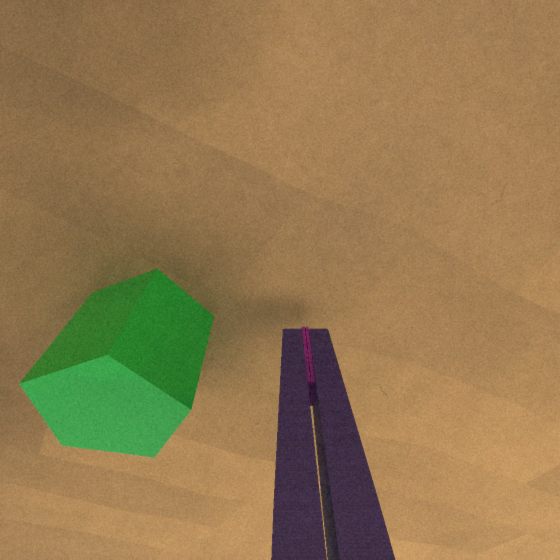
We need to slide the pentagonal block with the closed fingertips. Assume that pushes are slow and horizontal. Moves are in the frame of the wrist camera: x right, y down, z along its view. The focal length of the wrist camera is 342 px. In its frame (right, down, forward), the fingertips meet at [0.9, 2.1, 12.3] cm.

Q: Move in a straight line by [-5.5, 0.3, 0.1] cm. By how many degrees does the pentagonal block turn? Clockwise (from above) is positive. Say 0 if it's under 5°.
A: 0

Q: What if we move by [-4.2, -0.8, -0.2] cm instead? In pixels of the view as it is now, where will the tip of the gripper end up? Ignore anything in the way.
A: [185, 317]
